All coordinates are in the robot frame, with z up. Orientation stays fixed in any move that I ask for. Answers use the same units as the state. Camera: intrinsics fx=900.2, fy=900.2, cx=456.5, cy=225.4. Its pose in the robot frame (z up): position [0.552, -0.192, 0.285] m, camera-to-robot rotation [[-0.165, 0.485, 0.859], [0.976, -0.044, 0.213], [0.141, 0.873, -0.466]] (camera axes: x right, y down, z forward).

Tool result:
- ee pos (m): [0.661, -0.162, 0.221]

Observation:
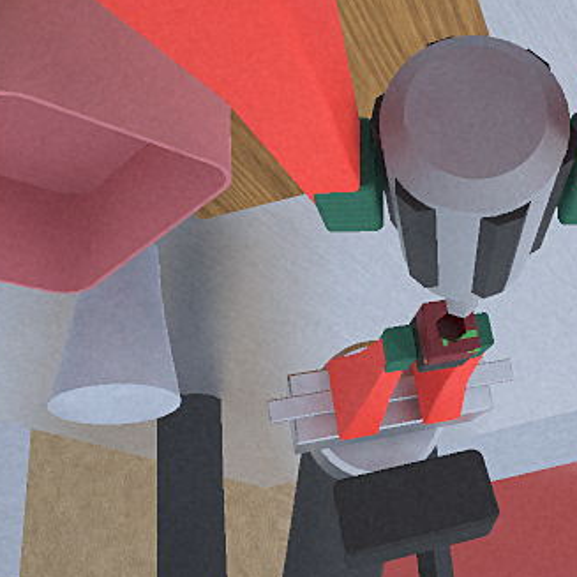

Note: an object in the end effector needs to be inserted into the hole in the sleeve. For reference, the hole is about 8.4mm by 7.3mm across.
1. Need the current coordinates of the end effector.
[0.661, -0.162, 0.221]
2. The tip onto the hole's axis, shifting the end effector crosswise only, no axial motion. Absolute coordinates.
[0.661, -0.159, 0.221]
